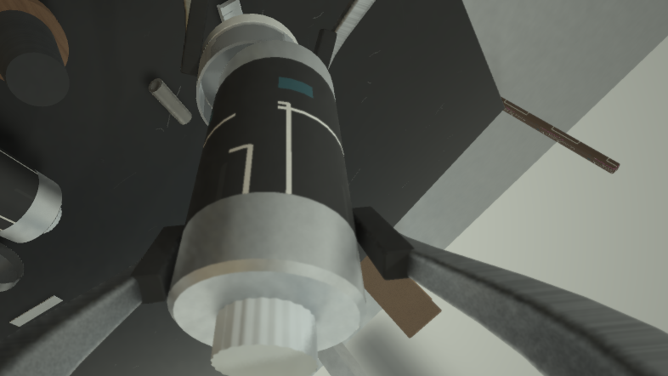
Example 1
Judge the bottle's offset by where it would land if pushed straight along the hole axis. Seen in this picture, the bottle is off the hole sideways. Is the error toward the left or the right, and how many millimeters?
Toward the right, 10.6 mm
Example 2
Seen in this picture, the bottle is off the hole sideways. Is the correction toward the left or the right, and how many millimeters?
Toward the left, 10.6 mm
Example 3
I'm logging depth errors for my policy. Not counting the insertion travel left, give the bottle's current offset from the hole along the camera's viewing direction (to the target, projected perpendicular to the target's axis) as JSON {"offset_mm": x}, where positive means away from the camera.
{"offset_mm": -7.8}
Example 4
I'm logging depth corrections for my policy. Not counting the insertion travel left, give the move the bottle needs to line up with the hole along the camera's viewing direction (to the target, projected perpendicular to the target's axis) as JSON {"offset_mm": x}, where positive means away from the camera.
{"offset_mm": 7.8}
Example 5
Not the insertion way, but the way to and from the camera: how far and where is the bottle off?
7.8 mm too close to the camera
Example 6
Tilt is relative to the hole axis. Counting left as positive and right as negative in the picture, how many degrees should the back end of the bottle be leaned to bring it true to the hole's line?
-6°
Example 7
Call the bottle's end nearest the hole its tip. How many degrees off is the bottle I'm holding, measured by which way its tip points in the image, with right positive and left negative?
6°
